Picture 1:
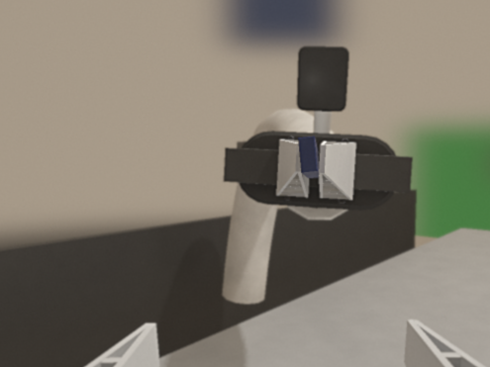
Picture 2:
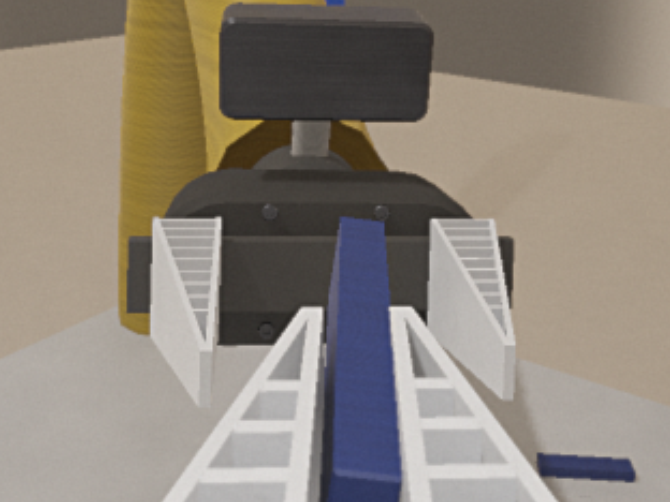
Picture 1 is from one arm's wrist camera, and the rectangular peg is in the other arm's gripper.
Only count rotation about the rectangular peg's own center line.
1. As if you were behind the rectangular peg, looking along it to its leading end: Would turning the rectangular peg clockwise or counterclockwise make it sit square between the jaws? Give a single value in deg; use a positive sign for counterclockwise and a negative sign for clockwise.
9
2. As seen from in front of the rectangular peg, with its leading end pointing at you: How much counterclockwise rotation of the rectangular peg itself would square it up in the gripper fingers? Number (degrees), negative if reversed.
-9
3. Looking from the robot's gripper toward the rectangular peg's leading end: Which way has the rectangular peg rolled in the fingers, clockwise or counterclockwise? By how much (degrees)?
9° clockwise
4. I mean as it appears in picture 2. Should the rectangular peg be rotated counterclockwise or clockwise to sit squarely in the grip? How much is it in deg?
9° counterclockwise
